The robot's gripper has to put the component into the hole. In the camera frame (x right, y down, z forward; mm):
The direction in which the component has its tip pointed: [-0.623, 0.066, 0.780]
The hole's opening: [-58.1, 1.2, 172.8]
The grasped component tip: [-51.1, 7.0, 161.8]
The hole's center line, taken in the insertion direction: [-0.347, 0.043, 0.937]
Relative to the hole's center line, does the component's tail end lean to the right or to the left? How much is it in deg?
right, 18°

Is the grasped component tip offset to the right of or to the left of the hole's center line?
right

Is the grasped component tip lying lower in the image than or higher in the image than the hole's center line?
lower
